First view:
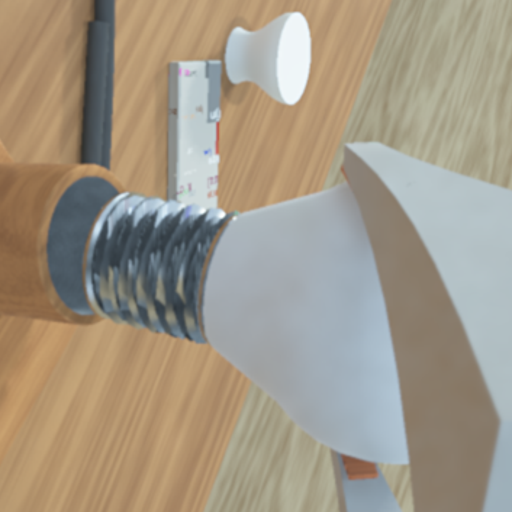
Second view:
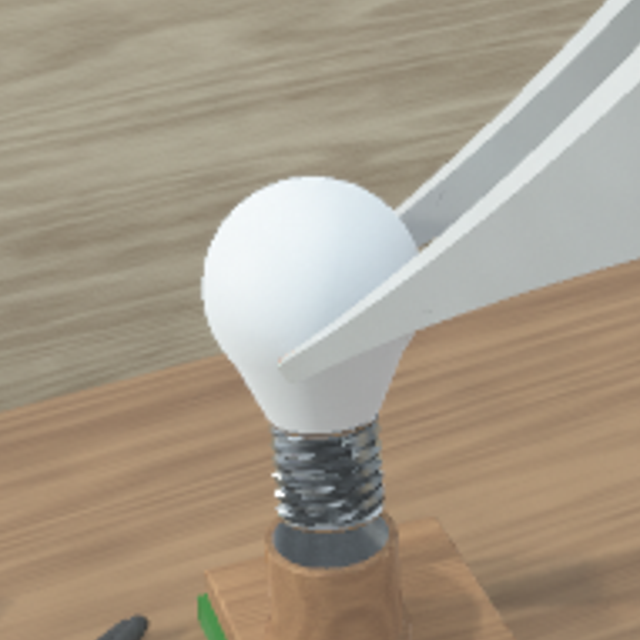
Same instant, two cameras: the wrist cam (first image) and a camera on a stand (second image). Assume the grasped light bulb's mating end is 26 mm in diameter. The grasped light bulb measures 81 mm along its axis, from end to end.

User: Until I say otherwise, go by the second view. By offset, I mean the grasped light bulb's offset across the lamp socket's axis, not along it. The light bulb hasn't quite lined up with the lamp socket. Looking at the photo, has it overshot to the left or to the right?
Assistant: It has overshot to the right.

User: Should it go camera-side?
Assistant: Yes.

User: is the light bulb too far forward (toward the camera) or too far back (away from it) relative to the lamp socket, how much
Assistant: too far back, 1.3 mm

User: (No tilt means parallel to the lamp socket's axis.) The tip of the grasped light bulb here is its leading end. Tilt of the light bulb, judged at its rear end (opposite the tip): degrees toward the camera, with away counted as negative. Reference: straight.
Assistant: -9°

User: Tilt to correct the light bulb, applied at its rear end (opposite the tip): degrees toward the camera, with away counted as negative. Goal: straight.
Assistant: 9°

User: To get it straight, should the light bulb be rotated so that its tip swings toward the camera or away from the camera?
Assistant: Away from the camera
